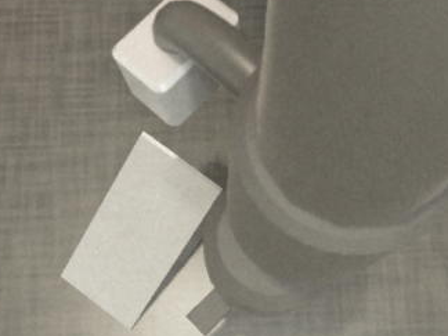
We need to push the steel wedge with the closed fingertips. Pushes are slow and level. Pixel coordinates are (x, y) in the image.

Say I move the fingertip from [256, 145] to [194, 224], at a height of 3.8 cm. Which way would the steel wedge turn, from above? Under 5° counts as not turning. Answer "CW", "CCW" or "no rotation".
CW
